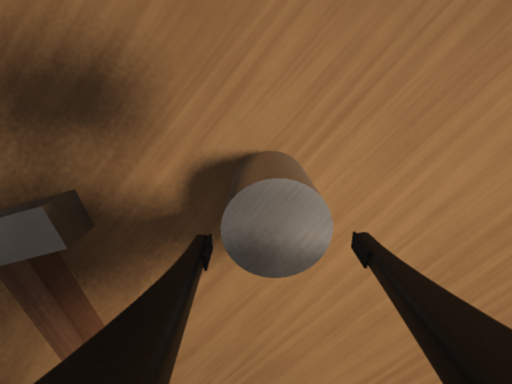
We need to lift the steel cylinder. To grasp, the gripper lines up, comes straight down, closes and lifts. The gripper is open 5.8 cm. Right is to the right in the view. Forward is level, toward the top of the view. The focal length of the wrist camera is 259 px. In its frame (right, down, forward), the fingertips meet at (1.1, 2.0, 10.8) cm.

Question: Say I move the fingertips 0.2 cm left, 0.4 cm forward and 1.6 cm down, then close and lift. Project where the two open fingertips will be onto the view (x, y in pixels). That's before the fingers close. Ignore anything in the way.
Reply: (212, 216) and (336, 214)

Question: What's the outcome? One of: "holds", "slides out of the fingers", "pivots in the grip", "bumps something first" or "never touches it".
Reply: holds

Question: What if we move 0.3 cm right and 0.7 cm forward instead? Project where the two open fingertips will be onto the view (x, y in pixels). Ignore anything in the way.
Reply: (219, 225) and (361, 223)

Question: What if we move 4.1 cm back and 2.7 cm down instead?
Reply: (224, 279) and (325, 278)

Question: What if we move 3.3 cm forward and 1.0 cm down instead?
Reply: (211, 158) and (353, 156)

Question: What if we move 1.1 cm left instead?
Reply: (185, 241) and (324, 239)
